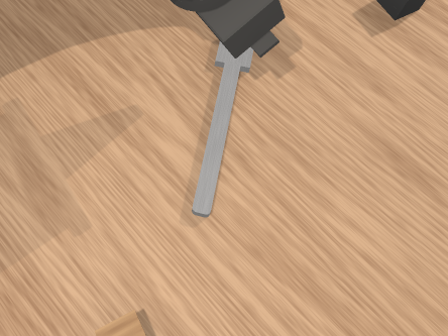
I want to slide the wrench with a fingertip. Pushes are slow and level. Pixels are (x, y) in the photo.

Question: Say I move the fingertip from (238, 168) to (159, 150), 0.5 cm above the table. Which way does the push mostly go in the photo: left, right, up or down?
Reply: left

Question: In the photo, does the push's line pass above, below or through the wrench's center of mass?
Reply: Below it

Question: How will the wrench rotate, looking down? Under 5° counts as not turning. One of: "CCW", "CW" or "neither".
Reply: CW
